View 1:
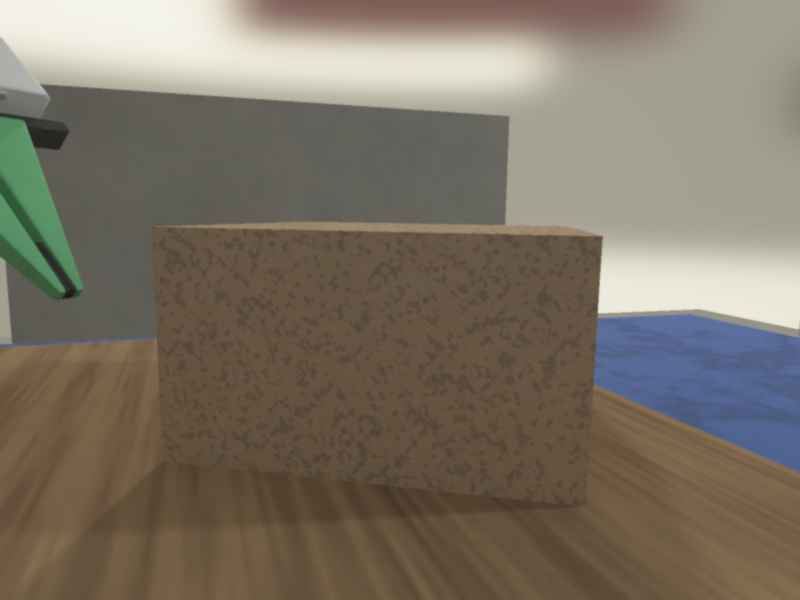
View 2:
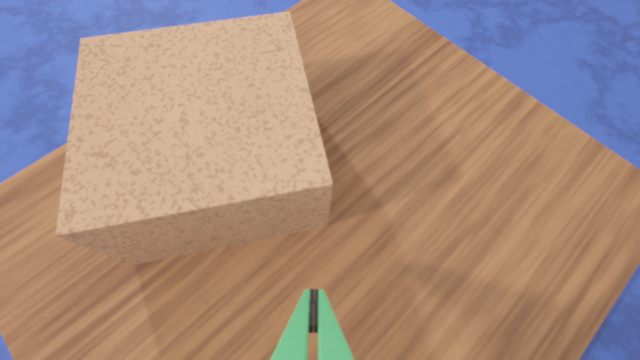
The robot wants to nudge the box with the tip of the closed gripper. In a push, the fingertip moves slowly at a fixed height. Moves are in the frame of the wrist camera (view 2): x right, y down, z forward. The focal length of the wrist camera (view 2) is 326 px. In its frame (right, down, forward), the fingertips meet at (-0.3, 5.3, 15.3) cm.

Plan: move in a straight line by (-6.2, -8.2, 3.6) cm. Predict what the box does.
It slides along with almost no turn.

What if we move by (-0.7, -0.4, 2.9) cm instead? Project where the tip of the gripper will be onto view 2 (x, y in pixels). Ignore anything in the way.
(303, 267)

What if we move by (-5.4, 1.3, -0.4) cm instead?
(195, 324)

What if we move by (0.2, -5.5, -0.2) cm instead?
(318, 176)

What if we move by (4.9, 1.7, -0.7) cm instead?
(423, 335)
